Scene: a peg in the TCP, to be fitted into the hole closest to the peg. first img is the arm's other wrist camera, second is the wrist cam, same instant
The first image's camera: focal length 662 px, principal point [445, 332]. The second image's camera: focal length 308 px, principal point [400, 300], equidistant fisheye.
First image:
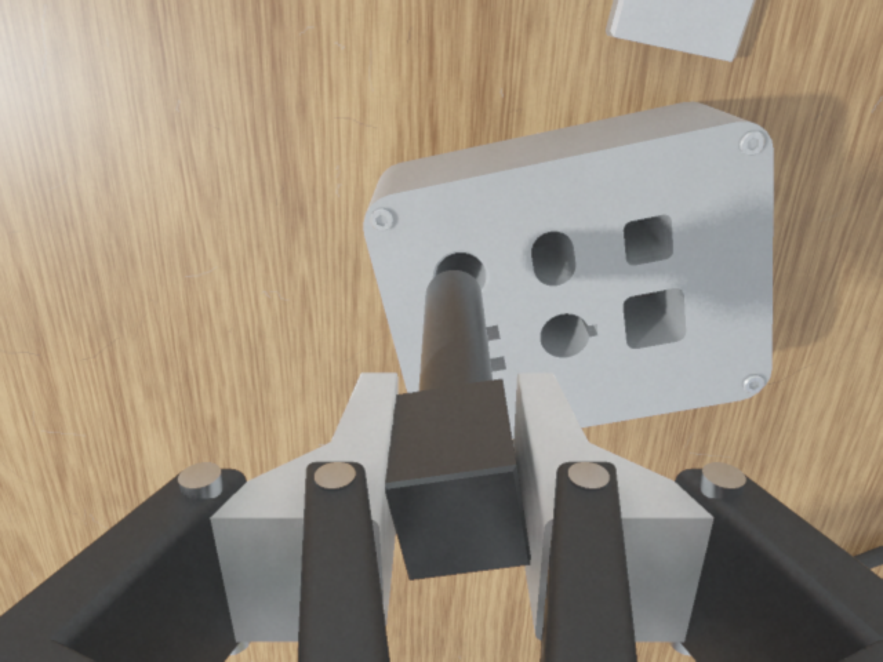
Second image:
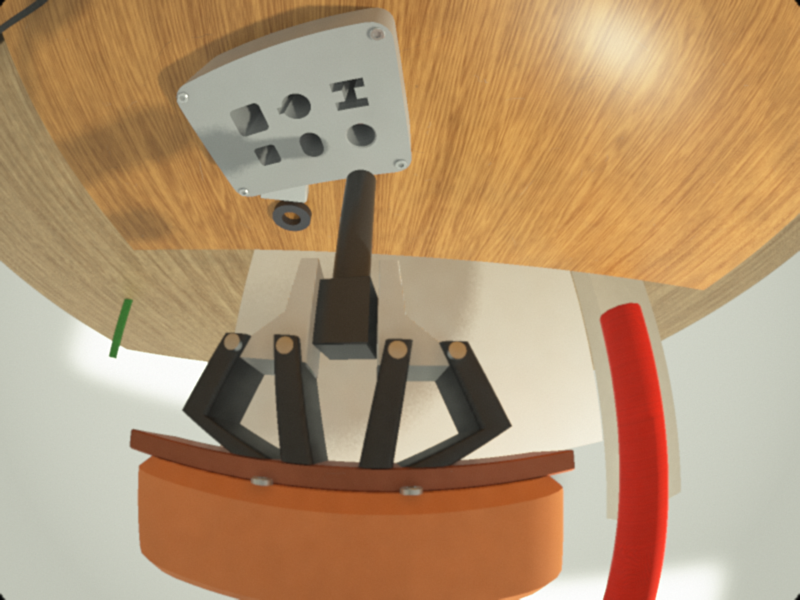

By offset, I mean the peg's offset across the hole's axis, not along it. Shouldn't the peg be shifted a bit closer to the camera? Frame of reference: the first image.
No
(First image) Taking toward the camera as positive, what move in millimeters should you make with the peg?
-5.7 mm
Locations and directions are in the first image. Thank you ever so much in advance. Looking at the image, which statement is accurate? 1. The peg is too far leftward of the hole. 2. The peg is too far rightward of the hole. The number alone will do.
1
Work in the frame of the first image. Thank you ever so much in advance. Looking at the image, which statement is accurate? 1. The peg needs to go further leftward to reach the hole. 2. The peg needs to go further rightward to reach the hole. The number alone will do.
2
